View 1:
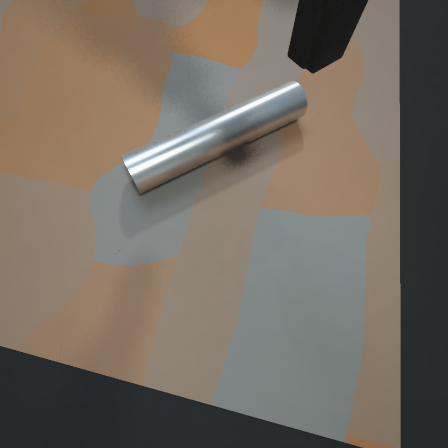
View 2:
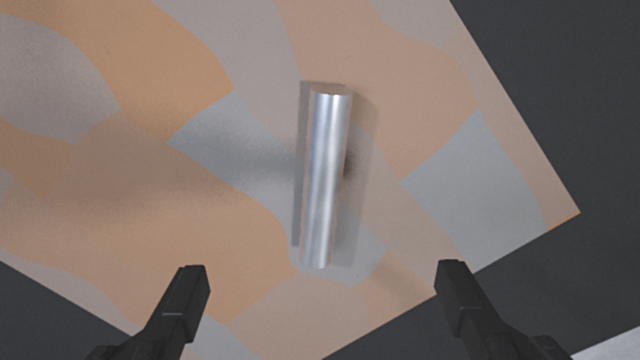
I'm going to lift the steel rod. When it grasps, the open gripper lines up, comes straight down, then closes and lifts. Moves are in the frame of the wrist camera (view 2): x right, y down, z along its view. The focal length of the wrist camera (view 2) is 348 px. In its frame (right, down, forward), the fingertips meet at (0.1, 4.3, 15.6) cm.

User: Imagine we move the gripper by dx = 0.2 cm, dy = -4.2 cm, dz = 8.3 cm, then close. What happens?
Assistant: It's held firmly, and lifts cleanly.

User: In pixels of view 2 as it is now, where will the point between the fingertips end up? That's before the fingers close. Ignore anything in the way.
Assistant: (324, 181)

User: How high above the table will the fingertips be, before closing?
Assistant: 1.0 cm

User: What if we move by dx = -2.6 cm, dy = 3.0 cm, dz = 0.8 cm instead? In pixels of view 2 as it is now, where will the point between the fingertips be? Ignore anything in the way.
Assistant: (266, 334)

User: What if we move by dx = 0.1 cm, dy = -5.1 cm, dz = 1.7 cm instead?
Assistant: (324, 164)
